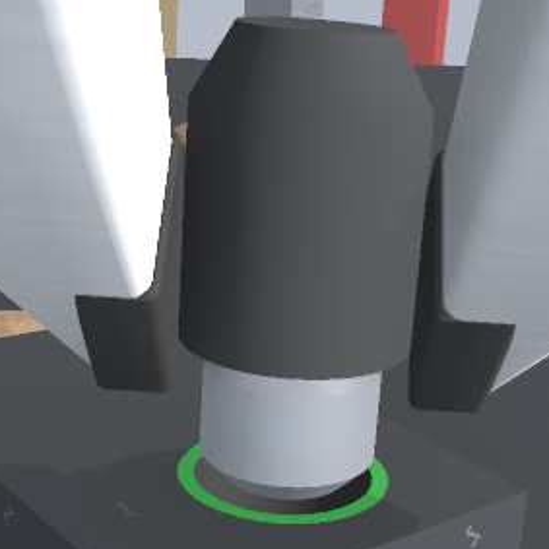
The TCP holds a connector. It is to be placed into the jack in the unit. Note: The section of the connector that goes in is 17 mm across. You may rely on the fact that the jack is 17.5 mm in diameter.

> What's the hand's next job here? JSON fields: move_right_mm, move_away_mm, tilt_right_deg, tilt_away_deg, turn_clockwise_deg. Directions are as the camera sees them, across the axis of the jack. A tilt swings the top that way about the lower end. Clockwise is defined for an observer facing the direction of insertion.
{"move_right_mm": -0.2, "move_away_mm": 0.0, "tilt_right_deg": 0, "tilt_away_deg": 0, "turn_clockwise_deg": 0}
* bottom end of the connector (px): (285, 471)
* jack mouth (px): (283, 472)
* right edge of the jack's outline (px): (371, 478)
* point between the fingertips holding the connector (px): (296, 323)
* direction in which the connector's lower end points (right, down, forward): [-0.08, 0.96, 0.28]
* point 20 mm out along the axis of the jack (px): (296, 277)
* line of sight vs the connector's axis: 64.2°
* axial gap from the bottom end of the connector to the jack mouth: 0.2 mm
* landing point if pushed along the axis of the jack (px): (285, 473)
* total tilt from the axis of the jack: 0.2°
